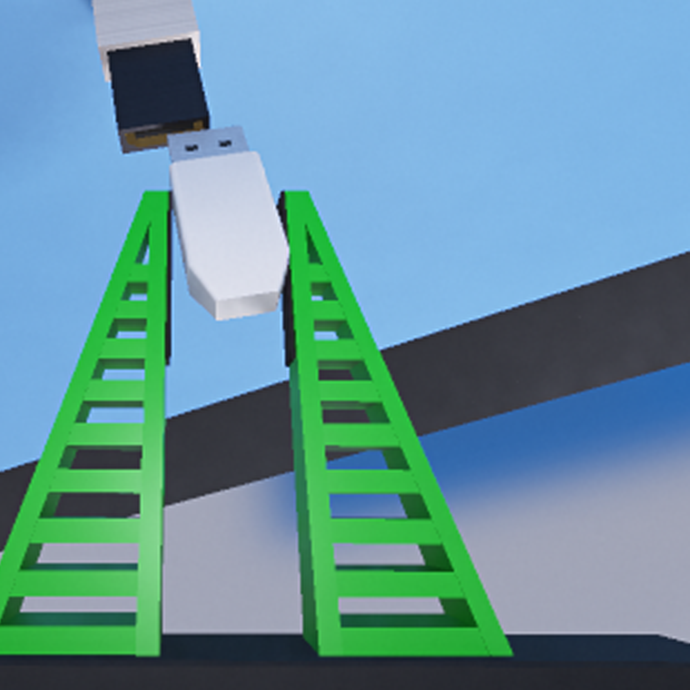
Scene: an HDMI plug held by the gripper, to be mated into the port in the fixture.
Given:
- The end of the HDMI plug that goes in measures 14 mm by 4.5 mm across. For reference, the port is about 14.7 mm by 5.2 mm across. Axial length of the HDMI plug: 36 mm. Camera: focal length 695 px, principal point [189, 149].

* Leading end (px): [204, 137]
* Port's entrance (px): [165, 135]
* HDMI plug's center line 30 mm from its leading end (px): [238, 273]
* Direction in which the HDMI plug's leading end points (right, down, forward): [-0.17, -0.73, 0.67]
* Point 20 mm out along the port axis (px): [182, 228]
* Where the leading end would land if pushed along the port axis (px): [202, 131]
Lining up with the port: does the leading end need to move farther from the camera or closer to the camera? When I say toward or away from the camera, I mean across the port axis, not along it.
Closer
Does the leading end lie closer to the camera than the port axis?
No
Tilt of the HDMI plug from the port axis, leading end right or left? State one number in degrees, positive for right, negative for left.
-1
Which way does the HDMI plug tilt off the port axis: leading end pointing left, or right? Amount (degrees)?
Left, 1 degree
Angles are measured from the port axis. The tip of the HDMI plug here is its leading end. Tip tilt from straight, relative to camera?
7° away from the camera.
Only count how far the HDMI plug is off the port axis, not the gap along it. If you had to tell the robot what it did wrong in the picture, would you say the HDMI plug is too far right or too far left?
I'd say it's too far right.
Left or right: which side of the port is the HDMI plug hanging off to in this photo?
right
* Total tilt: 7 degrees
